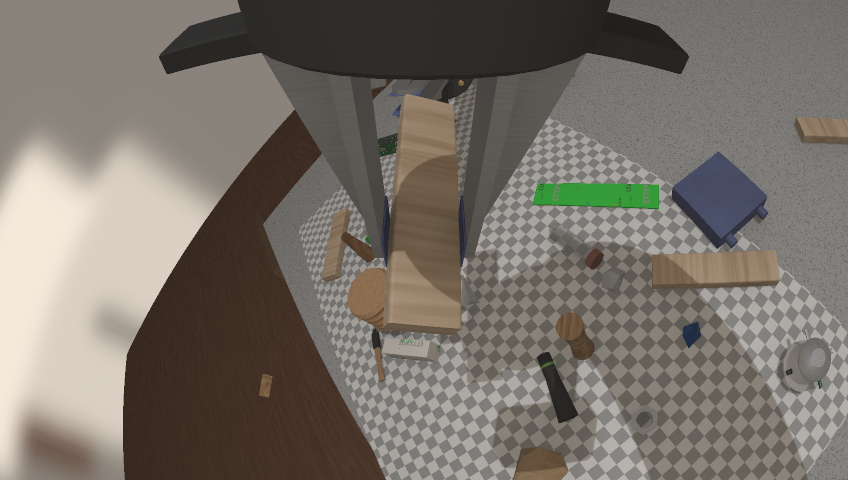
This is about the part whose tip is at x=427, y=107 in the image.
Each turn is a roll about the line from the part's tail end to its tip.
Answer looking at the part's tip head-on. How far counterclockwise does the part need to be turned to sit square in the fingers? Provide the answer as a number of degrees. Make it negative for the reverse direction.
-17
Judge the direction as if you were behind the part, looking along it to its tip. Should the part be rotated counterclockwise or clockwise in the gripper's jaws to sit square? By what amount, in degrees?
17° counterclockwise
